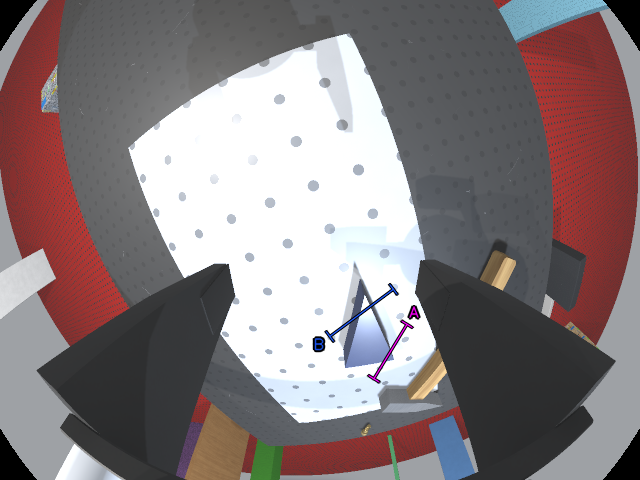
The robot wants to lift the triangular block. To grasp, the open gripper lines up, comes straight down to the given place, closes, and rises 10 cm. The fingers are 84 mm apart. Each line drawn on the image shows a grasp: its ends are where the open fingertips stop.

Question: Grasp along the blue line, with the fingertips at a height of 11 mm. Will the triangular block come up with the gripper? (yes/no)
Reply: yes
